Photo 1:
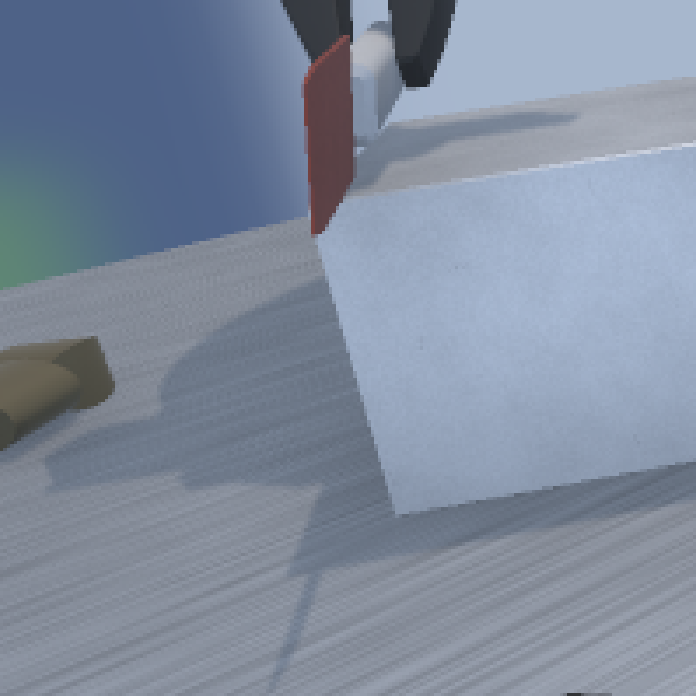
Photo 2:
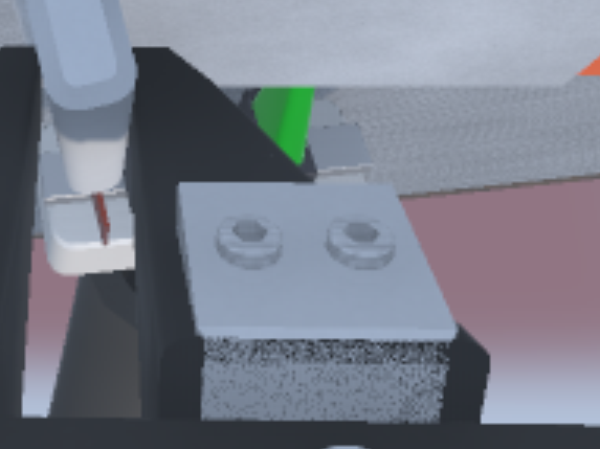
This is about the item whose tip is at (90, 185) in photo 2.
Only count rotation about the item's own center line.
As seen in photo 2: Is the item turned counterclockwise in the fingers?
yes
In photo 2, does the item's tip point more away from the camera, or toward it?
away
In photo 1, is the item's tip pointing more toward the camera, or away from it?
toward
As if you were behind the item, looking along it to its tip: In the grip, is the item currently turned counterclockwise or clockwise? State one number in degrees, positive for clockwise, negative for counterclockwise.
-14
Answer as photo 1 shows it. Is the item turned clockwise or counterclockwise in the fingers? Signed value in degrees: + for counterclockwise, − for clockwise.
-14
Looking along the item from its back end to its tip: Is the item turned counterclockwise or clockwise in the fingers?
counterclockwise
